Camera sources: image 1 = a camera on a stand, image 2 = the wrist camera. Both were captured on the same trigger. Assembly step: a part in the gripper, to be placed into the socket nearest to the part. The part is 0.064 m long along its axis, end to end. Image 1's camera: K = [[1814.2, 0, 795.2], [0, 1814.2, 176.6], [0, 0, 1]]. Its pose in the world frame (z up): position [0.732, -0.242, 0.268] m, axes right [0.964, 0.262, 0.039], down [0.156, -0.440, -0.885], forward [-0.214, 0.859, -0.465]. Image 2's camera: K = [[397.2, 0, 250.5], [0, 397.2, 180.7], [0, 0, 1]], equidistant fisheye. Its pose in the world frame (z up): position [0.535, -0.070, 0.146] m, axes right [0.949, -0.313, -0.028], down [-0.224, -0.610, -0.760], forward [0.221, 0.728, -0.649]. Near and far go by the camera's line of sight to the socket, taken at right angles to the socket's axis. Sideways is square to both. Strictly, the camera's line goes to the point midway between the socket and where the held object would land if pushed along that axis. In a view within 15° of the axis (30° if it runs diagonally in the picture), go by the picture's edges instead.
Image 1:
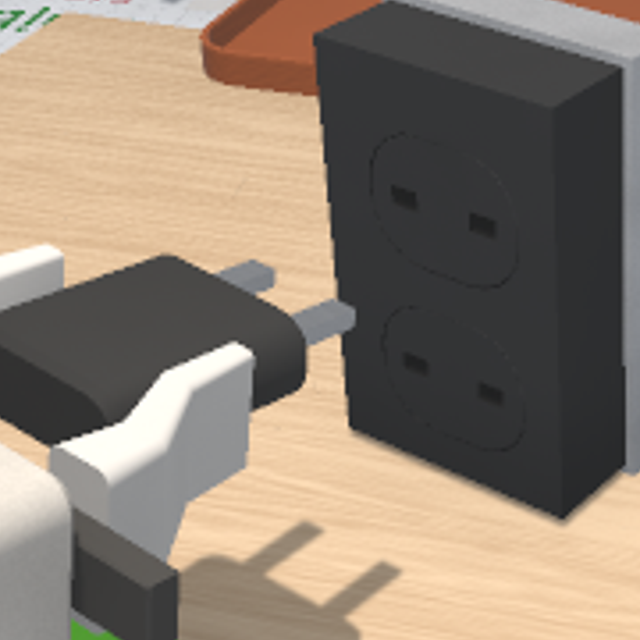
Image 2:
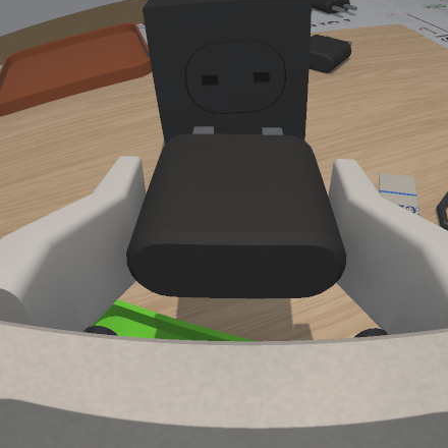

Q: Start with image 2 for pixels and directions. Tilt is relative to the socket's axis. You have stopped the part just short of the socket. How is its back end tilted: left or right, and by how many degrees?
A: Left, 2°

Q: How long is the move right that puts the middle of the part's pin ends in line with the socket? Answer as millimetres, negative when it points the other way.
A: 0.0

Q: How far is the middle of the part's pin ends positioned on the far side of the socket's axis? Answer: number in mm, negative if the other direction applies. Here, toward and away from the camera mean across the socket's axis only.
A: -0.9

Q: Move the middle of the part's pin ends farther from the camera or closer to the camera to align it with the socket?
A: farther

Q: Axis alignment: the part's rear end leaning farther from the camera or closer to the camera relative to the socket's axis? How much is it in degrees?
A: 8 degrees closer

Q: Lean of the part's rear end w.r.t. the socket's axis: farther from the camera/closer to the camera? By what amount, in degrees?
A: 8 degrees closer

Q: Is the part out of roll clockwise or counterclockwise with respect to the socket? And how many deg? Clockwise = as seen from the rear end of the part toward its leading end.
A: 4 degrees clockwise

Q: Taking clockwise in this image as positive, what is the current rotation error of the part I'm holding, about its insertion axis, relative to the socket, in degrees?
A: +4°
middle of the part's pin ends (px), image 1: (304, 291)
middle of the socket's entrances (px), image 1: (443, 212)
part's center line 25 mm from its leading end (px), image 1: (207, 330)
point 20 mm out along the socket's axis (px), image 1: (380, 250)
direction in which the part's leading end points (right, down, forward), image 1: [0.52, -0.24, 0.82]
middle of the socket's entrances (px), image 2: (235, 78)
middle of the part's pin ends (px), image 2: (238, 132)
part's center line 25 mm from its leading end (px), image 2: (237, 171)
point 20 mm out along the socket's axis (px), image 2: (236, 101)
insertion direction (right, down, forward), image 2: [-0.05, -0.65, 0.76]
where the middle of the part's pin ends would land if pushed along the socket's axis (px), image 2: (235, 76)
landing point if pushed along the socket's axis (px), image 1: (442, 208)
